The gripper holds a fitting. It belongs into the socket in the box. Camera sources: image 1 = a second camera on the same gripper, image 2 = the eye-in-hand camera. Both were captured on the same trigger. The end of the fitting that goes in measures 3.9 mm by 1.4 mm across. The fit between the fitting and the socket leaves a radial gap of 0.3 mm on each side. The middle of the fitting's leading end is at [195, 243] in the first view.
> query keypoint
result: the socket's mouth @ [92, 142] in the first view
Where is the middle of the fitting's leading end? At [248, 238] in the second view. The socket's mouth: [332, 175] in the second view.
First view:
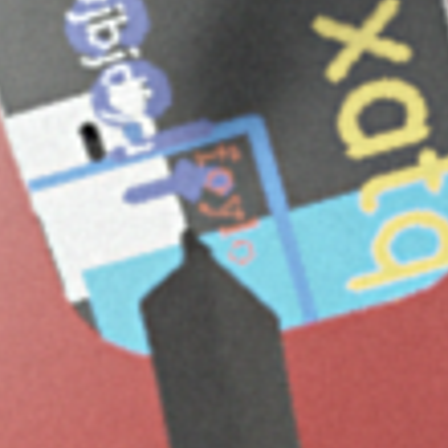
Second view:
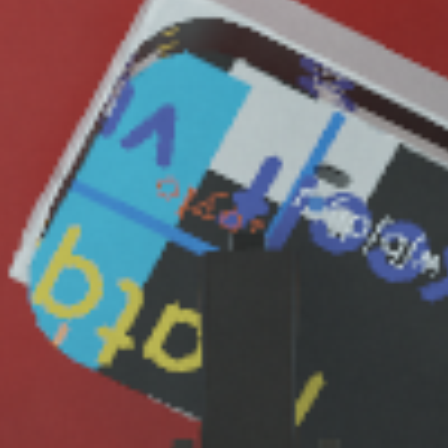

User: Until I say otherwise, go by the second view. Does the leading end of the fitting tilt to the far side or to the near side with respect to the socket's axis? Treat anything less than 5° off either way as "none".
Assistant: none

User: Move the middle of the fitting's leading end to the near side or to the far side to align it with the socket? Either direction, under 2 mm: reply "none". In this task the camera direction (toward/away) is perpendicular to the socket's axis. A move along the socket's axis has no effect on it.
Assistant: near side

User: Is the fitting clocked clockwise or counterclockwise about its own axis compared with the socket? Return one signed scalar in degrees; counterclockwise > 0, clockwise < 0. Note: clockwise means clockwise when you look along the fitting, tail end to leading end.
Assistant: +28

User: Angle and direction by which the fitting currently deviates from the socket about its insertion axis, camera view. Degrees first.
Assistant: 28° counterclockwise

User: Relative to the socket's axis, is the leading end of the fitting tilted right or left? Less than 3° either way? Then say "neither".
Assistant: neither
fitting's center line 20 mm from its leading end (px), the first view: [219, 365]
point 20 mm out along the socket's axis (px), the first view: [105, 252]
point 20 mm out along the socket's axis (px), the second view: [334, 244]
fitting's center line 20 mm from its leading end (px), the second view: [248, 319]
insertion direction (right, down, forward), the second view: [0.00, -0.28, 0.96]
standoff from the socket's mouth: 11.3 mm
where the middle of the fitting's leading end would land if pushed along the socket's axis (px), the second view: [252, 200]
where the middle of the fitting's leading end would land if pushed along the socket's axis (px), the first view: [183, 182]

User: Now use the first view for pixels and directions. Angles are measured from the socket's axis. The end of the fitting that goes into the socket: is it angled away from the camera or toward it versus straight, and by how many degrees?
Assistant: Away from the camera, 2°
